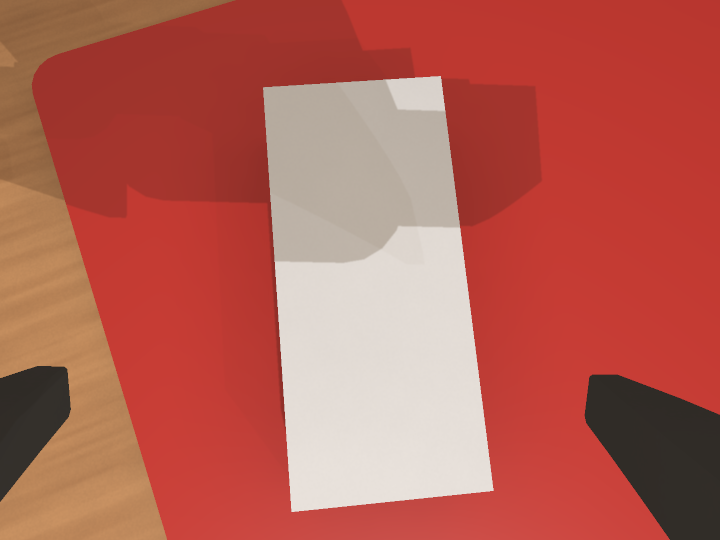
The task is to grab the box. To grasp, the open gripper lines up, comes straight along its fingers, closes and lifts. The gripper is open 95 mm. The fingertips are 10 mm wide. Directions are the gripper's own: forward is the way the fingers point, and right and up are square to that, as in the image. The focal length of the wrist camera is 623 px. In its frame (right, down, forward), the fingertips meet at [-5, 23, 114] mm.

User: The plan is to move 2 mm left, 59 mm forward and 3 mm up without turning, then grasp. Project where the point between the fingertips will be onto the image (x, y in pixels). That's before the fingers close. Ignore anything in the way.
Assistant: [328, 290]

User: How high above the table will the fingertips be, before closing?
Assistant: 26 mm

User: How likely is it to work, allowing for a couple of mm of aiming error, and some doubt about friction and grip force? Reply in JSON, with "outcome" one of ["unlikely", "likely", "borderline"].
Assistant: {"outcome": "likely"}

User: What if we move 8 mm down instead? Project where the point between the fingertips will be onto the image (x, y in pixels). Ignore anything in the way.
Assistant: [333, 433]

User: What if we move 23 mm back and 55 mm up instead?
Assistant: [339, 69]
